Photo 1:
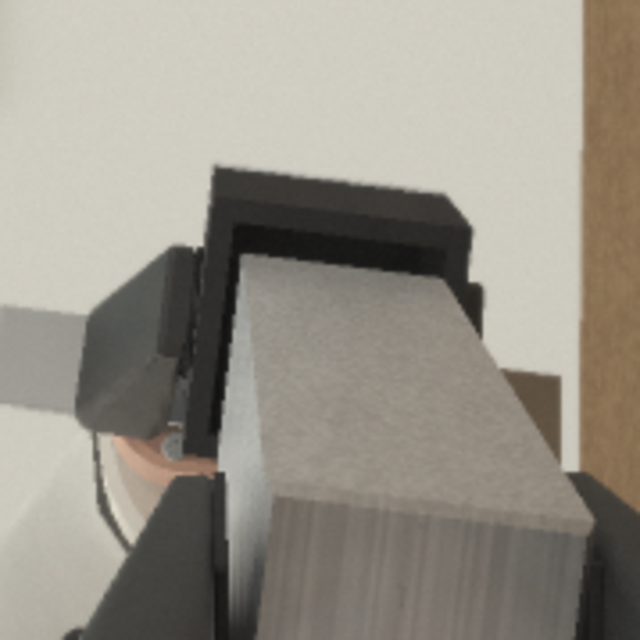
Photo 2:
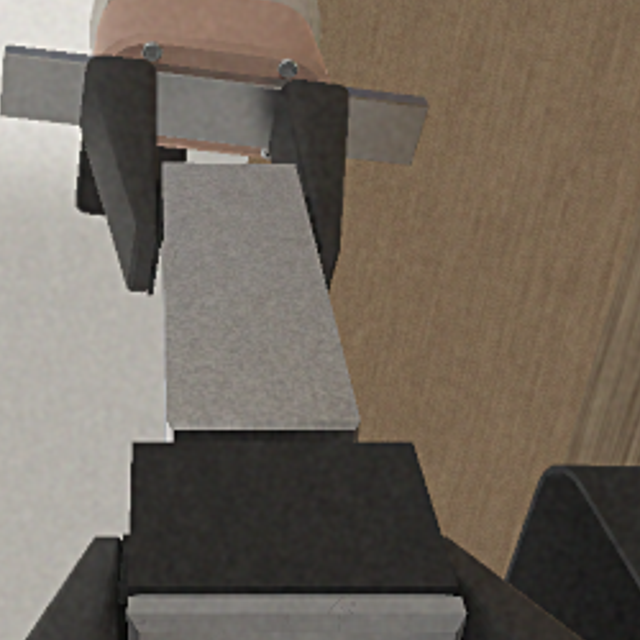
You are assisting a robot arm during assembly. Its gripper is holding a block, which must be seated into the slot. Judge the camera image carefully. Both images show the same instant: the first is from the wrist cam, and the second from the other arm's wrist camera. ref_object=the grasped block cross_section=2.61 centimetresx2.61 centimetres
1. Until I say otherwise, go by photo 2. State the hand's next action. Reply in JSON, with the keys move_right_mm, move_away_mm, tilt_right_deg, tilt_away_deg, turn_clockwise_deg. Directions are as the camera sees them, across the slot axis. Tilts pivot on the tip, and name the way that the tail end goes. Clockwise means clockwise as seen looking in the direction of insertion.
{"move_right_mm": 0.1, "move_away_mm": 0.8, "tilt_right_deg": 0, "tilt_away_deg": 0, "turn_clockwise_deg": 0}
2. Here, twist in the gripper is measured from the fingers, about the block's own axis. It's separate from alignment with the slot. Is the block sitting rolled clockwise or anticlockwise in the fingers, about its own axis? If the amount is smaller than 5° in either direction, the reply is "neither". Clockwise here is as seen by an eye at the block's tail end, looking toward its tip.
clockwise
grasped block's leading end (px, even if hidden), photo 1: (329, 363)
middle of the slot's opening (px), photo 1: (327, 342)
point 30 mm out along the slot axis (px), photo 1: (350, 427)
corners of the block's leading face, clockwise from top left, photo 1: (247, 258), (435, 282), (411, 468), (224, 445)
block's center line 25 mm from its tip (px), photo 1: (349, 439)
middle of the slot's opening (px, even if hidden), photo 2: (264, 537)
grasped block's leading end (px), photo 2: (259, 494)
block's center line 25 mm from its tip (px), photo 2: (244, 371)
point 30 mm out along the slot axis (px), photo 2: (245, 381)
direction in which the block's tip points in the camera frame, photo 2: [0.00, 0.47, -0.88]
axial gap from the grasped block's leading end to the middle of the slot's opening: 6.5 mm
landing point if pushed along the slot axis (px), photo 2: (263, 533)
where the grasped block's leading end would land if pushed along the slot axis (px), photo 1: (325, 347)
